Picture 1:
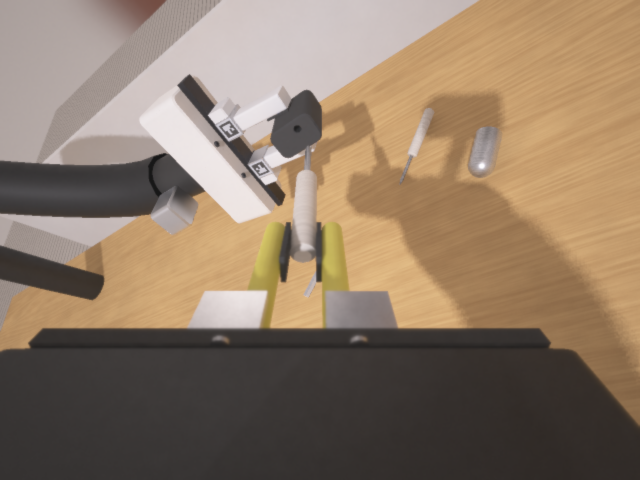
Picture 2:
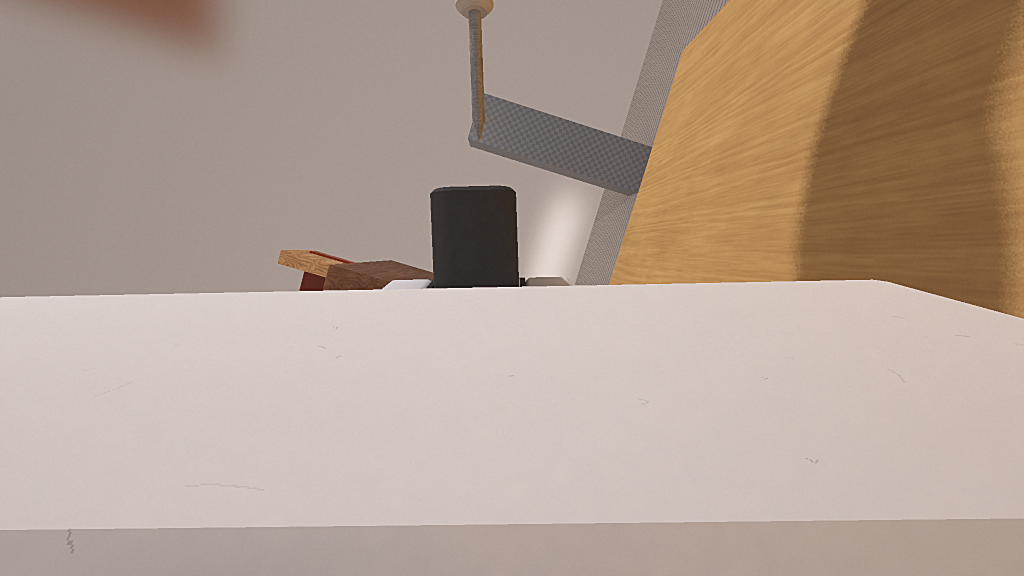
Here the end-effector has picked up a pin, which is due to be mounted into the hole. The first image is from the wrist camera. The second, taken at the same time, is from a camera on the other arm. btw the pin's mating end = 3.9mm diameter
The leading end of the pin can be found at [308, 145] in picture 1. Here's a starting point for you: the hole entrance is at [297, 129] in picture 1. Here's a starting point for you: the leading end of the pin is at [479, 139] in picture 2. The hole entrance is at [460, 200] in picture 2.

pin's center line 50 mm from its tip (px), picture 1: [306, 188]
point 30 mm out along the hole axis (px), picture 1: [295, 150]
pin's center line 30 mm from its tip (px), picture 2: [475, 41]
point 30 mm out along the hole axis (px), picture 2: [456, 98]
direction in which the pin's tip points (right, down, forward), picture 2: [0.03, 1.00, 0.04]
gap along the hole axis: 0.020 m
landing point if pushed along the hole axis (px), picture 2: [481, 203]
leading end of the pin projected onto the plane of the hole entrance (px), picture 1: [309, 131]
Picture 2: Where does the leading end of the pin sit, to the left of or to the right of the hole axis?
right
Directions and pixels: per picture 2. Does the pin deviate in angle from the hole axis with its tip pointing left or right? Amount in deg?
0 degrees
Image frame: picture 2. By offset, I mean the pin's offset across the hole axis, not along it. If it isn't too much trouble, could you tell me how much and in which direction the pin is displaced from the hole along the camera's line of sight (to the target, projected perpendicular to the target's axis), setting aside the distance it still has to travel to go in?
5 mm away from the camera
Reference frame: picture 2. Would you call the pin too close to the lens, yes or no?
No
